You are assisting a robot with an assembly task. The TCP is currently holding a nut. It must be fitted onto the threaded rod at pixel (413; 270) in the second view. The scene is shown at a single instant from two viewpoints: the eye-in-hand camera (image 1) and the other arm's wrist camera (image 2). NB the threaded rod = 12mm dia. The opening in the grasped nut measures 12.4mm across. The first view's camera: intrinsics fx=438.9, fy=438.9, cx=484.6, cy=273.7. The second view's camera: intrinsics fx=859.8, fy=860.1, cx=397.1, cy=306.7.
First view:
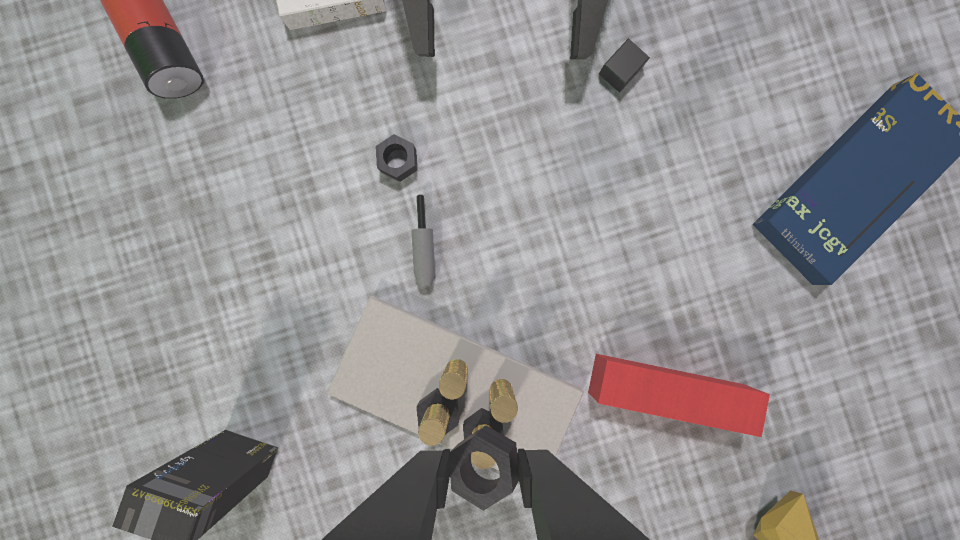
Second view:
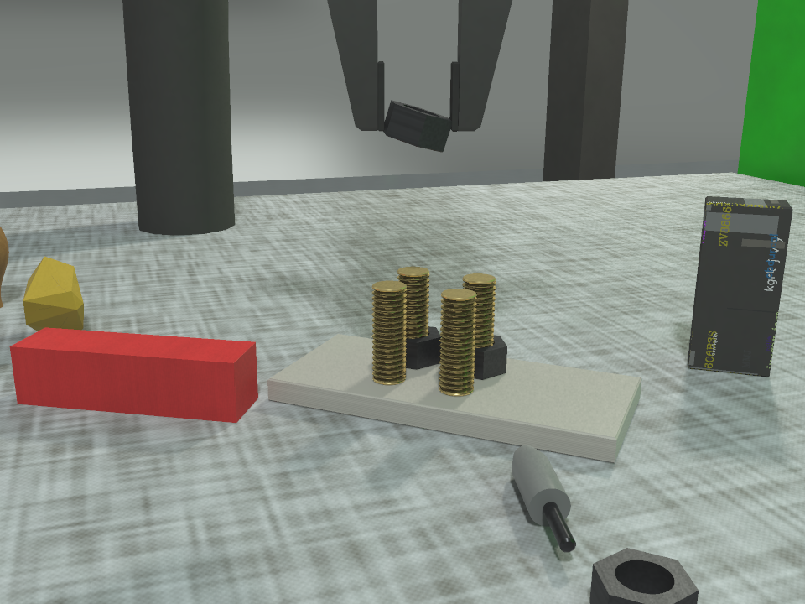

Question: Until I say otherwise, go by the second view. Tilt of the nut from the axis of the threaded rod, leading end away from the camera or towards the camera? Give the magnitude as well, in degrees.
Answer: 0°

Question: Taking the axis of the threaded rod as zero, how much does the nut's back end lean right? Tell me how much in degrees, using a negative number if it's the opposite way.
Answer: +17

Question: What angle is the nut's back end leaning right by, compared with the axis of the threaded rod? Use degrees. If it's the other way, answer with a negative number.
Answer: +17

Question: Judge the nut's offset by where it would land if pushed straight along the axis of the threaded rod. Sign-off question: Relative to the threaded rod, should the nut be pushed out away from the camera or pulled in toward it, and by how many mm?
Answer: Out away from the camera, 17.0 mm

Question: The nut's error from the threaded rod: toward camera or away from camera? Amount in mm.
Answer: Toward camera, 17.0 mm.

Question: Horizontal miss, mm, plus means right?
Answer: -0.9 mm
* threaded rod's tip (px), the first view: [484, 455]
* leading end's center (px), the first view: [489, 459]
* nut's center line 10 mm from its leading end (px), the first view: [479, 472]
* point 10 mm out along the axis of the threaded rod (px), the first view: [484, 465]
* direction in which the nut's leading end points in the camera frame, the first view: [0.29, 0.03, 0.96]
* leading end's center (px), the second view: [412, 141]
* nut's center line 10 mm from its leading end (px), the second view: [421, 111]
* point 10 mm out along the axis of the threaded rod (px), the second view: [413, 242]
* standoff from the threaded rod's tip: 47.0 mm
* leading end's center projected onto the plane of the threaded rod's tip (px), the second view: [410, 282]
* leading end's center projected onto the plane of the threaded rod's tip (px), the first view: [487, 415]

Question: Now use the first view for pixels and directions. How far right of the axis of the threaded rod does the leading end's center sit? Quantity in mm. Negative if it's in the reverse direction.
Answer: +1.8

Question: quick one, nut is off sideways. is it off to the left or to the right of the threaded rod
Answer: to the right
